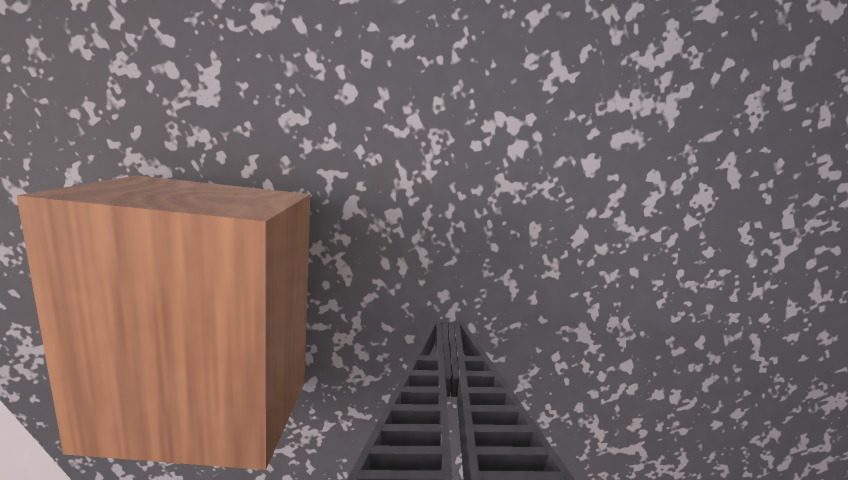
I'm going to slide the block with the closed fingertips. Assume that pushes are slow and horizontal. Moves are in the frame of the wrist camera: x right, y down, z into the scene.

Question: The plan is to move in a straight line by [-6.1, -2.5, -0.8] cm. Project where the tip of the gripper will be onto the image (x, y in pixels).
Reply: [242, 251]

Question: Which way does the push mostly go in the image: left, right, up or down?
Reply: left

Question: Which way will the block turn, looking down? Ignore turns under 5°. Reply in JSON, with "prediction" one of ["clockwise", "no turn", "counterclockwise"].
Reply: {"prediction": "counterclockwise"}
